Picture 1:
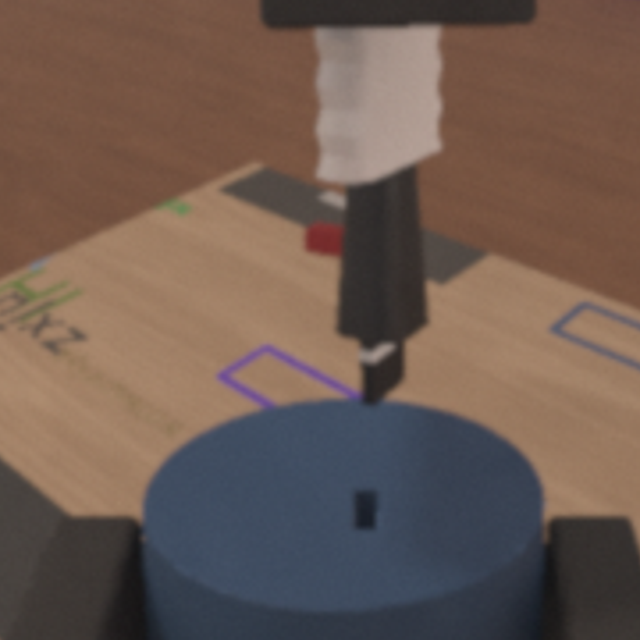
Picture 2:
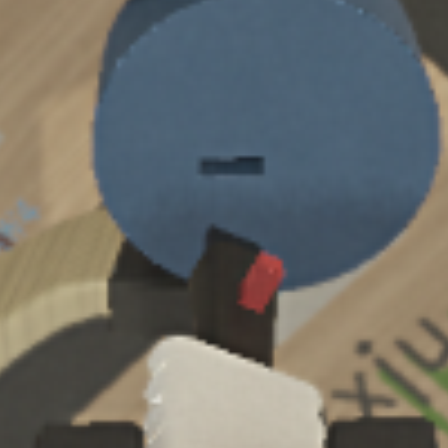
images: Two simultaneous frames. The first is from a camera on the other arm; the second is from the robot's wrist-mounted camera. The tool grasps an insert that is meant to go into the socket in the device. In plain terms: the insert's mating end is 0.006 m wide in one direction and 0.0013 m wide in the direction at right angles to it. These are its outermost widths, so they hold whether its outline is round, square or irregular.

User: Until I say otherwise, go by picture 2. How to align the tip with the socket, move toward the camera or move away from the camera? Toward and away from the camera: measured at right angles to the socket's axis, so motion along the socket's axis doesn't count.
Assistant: toward
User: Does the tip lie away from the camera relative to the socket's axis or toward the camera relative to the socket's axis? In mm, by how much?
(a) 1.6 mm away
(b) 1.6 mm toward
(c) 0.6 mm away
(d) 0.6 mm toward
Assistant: a
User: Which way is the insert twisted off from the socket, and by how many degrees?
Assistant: Clockwise, 28°
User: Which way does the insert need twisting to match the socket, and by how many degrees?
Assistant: Counterclockwise, 28°
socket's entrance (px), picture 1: [366, 507]
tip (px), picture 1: [382, 392]
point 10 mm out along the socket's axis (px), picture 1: [365, 407]
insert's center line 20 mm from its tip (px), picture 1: [382, 181]
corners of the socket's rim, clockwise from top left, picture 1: [355, 487], [378, 487], [377, 527], [353, 527]
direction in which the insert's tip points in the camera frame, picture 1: [0.00, 0.98, 0.19]
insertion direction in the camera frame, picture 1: [0.00, 0.98, 0.17]
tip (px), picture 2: [233, 239]
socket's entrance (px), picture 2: [231, 167]
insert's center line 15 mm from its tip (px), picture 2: [235, 333]
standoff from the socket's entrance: 11.5 mm
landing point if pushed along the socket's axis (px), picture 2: [230, 180]
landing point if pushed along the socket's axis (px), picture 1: [383, 507]
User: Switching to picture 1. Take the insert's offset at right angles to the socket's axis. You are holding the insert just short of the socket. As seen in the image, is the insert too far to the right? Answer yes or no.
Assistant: Yes
